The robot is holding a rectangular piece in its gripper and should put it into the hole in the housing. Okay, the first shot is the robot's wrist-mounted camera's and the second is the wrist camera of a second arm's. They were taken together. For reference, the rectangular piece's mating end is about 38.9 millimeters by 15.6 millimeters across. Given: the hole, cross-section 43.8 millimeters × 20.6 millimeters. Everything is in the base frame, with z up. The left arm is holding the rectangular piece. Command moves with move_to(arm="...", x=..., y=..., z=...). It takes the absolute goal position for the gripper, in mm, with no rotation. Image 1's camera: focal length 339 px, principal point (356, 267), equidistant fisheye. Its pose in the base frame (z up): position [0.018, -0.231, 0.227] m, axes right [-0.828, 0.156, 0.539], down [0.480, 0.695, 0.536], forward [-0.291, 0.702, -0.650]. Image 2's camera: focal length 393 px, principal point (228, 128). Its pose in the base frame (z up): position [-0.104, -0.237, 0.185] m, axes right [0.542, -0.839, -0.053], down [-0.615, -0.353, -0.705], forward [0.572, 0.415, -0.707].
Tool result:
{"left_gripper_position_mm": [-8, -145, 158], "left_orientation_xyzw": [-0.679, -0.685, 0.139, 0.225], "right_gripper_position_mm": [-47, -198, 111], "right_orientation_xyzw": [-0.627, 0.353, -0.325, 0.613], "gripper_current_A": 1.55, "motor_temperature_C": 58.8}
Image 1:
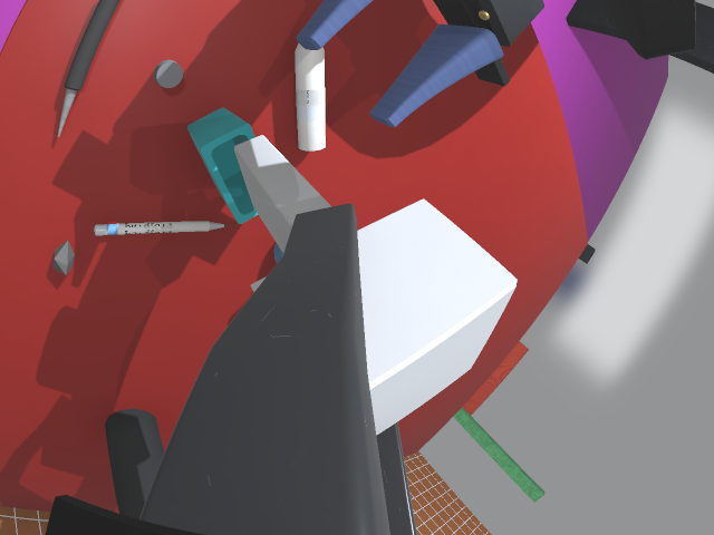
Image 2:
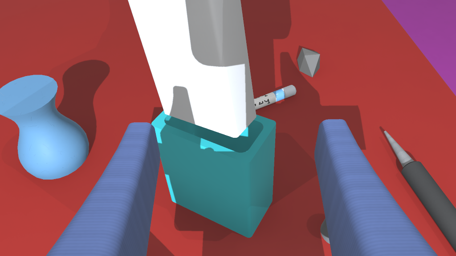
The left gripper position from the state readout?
[-8, -145, 158]
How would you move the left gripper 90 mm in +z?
move_to(arm="left", x=-8, y=-145, z=248)
